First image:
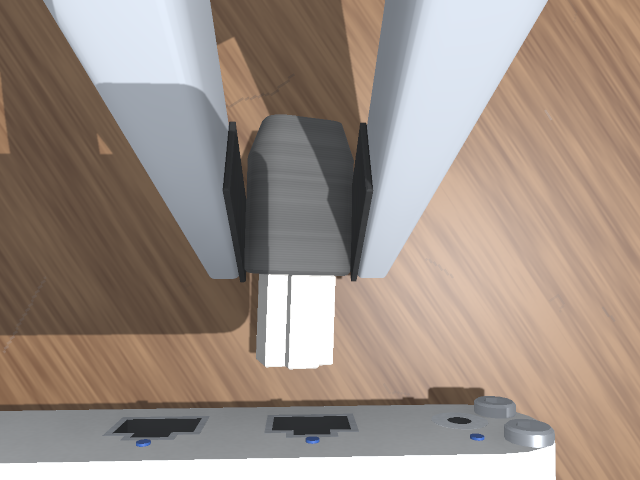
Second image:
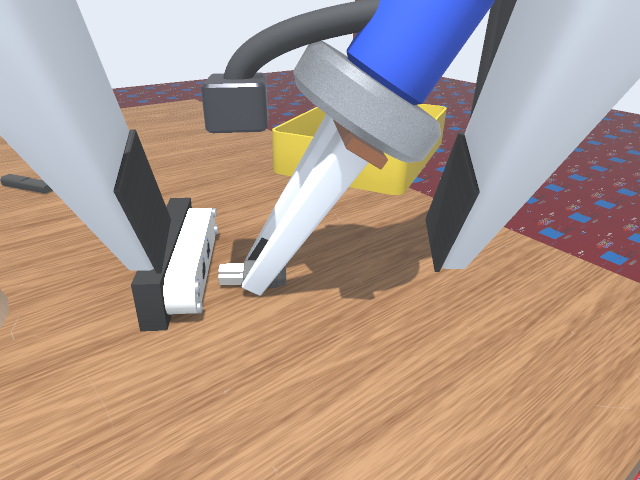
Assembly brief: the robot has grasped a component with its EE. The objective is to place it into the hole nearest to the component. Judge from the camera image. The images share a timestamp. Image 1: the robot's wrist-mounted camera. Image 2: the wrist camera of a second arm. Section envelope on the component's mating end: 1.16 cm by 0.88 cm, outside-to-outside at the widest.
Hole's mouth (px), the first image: (311, 423)
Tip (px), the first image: (293, 362)
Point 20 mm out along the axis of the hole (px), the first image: (310, 297)
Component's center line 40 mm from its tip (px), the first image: (301, 127)
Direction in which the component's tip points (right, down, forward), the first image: [-0.03, 1.00, -0.03]
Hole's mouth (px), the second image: (204, 270)
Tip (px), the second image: (219, 274)
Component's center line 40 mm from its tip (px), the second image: (284, 273)
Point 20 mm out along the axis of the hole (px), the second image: (237, 269)
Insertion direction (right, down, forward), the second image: [-1.00, 0.02, -0.09]
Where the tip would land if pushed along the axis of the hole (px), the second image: (205, 274)
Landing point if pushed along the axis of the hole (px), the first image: (293, 414)
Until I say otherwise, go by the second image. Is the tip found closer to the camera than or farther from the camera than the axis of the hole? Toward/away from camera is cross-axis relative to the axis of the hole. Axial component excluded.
Farther
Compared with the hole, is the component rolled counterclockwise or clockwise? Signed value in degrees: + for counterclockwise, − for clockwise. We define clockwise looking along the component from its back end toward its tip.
17
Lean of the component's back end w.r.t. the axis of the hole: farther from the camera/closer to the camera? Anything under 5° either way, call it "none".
none
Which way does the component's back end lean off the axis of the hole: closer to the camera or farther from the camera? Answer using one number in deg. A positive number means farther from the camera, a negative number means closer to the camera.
-2
